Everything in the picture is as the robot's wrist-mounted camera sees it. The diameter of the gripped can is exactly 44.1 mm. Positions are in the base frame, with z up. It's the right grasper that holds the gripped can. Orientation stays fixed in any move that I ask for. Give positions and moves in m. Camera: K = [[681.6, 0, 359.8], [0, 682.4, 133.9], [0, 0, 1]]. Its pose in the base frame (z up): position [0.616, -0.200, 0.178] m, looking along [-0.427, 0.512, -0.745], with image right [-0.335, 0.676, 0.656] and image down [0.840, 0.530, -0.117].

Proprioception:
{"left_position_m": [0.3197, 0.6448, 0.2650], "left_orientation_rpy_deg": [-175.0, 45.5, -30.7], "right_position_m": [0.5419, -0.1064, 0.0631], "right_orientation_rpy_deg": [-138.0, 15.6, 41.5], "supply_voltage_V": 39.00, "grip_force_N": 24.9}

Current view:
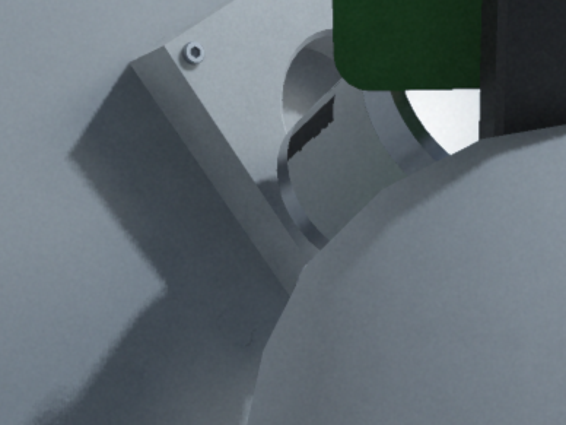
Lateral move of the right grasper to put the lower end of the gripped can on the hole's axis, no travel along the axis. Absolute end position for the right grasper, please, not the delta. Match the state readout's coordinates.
[0.5108, -0.1038, 0.0631]
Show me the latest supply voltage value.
39.00 V
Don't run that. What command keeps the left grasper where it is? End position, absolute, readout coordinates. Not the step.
[0.3197, 0.6448, 0.2650]
